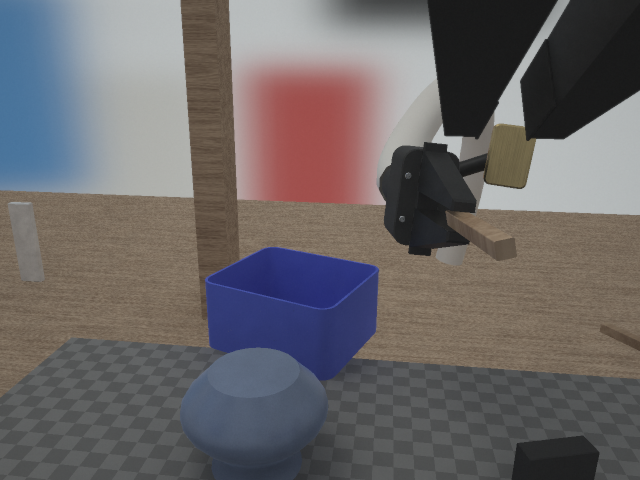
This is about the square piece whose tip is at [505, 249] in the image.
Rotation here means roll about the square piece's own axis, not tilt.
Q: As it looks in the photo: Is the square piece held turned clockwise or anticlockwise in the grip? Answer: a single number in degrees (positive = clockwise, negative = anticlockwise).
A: -17.9

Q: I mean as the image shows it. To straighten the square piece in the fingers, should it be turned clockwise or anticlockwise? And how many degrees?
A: 17.9° clockwise

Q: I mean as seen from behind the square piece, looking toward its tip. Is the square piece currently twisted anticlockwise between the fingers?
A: no
